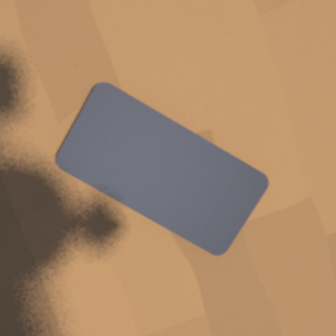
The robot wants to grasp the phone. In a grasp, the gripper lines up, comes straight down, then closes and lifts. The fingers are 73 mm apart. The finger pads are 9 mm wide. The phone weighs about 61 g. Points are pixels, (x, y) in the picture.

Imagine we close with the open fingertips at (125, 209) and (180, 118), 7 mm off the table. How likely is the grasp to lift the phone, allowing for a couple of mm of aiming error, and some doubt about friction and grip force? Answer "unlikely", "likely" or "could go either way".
could go either way
